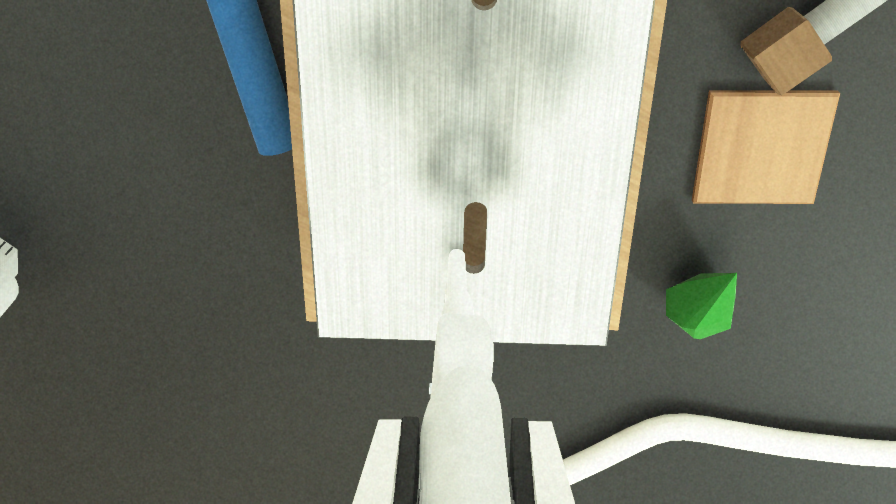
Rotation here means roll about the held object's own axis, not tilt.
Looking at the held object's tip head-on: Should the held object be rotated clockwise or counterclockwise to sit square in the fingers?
clockwise
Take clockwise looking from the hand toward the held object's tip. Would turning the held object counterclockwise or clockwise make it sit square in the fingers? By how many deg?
5° counterclockwise
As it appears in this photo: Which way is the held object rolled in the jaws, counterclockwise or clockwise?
clockwise
